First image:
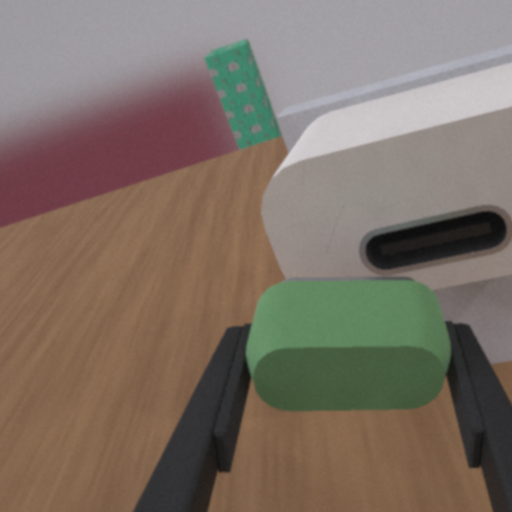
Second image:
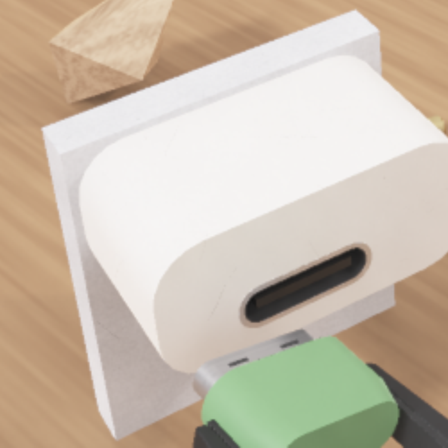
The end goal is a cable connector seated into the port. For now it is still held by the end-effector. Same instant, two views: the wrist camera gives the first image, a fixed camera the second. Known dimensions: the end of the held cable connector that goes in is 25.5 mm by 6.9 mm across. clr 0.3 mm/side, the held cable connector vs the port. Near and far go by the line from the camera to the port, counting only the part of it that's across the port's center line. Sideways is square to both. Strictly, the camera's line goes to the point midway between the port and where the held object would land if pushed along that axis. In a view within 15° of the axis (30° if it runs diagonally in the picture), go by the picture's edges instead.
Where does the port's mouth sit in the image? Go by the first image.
[434, 241]

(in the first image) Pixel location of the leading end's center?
[348, 293]

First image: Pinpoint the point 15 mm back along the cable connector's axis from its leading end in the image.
[348, 340]

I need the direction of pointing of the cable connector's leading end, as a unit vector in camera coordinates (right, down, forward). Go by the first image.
[-0.03, -0.42, 0.91]

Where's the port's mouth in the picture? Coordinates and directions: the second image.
[306, 284]

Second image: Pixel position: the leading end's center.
[251, 359]

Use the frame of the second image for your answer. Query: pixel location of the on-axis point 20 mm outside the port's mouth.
[361, 351]

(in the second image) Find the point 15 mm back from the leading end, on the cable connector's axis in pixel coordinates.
[302, 409]

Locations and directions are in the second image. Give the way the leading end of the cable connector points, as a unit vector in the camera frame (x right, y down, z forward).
[-0.64, -0.36, 0.68]

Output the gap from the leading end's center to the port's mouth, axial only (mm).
8.4

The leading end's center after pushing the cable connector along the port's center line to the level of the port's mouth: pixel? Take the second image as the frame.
[230, 330]

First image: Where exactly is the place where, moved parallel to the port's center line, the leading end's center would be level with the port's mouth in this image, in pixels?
[354, 271]

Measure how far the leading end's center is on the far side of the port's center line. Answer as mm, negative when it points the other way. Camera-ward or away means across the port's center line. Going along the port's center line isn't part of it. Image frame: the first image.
8.6

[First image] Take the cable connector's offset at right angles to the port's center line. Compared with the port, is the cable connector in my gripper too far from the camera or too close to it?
It's too far from the camera.

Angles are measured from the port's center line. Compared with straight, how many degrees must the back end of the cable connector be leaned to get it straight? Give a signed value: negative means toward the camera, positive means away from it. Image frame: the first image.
+2°

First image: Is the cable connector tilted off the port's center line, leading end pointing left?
yes

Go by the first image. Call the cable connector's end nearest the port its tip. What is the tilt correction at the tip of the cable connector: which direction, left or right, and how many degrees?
Right, 8°

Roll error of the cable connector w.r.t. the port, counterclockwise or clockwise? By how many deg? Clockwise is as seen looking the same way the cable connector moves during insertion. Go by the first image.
17° clockwise

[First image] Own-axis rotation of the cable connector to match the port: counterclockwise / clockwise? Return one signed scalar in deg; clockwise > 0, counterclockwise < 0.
-17

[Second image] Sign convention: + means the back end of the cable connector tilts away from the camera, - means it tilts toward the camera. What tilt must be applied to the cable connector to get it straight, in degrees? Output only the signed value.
-4

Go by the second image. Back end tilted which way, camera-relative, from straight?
Away from the camera.
